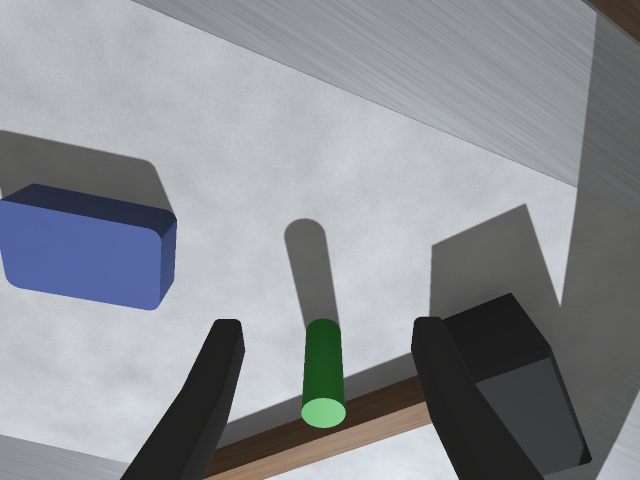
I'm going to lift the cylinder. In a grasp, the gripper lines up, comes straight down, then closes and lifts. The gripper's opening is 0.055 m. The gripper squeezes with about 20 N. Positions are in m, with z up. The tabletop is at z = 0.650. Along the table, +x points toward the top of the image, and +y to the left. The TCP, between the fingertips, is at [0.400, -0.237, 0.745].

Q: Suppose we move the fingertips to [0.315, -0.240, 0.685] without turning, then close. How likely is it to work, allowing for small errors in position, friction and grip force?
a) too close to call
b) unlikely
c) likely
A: c

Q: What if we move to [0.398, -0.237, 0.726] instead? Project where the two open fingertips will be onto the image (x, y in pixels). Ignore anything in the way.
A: [253, 307] and [399, 305]

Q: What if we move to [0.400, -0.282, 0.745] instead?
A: [381, 338] and [551, 336]

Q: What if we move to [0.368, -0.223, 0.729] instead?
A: [223, 370] and [359, 369]

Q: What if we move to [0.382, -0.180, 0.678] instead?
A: [157, 272] and [266, 270]

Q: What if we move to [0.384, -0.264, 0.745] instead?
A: [324, 374] and [484, 373]

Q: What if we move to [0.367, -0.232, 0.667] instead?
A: [266, 285] and [366, 283]

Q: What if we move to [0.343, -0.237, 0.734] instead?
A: [261, 423] and [391, 422]

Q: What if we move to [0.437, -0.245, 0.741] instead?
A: [260, 230] and [449, 227]
